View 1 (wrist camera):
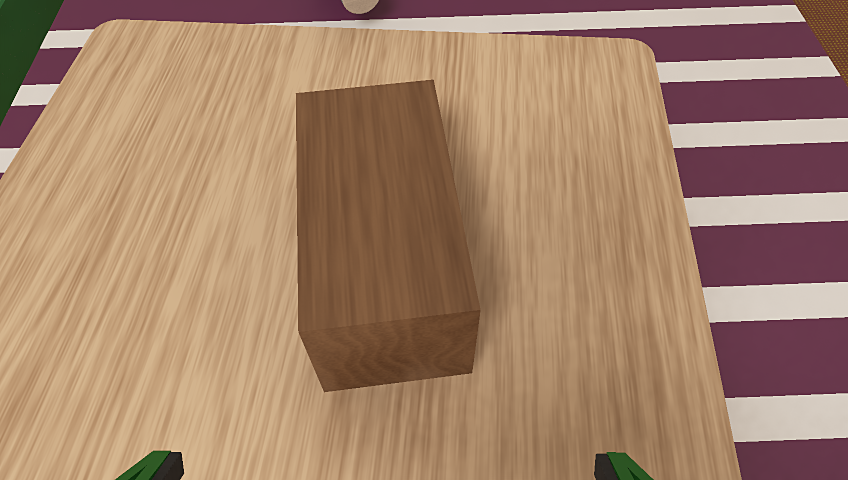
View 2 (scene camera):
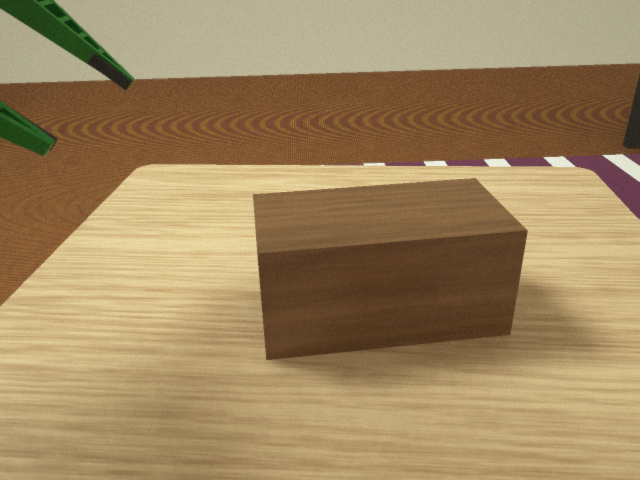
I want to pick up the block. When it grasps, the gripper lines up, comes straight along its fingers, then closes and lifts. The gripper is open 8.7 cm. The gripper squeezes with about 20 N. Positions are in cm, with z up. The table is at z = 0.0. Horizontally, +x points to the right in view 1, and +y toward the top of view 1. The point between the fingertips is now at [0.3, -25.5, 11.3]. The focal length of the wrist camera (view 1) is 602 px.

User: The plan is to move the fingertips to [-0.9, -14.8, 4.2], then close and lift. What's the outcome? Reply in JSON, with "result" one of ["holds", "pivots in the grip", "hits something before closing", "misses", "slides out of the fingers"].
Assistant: {"result": "holds"}
